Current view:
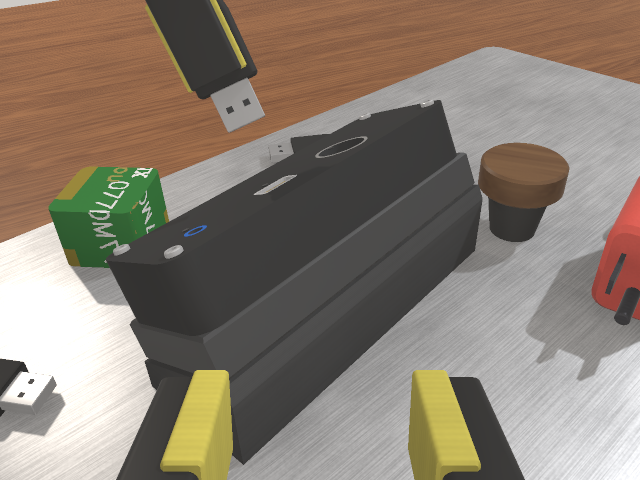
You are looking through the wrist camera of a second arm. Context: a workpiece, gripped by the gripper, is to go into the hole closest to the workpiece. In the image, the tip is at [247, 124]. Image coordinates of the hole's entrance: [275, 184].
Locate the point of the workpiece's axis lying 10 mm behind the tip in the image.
[232, 92]

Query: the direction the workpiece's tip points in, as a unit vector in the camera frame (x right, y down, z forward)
[0.42, 0.89, 0.18]

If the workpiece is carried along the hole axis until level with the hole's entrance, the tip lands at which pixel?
[272, 186]

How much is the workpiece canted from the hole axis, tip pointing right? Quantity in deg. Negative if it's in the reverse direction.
4

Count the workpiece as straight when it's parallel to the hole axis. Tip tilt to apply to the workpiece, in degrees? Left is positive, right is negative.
+4°

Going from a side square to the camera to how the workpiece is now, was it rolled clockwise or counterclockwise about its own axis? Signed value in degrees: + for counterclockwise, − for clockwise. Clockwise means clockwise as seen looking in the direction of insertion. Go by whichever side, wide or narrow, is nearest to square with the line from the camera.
-2

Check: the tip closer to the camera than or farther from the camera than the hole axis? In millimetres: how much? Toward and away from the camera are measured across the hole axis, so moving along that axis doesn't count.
0.4 mm closer

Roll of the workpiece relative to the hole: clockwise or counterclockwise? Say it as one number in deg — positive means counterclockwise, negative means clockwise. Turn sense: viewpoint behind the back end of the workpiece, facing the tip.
-37

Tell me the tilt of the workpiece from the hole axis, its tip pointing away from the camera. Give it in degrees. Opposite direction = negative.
-8

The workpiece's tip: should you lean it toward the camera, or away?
away
